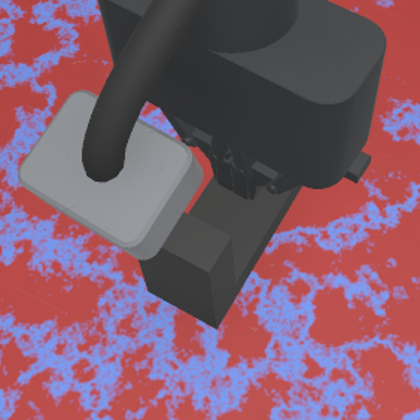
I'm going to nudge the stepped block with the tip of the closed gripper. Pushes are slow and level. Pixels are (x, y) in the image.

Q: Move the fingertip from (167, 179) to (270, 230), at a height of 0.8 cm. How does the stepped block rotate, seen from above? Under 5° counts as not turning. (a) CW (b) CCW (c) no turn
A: a
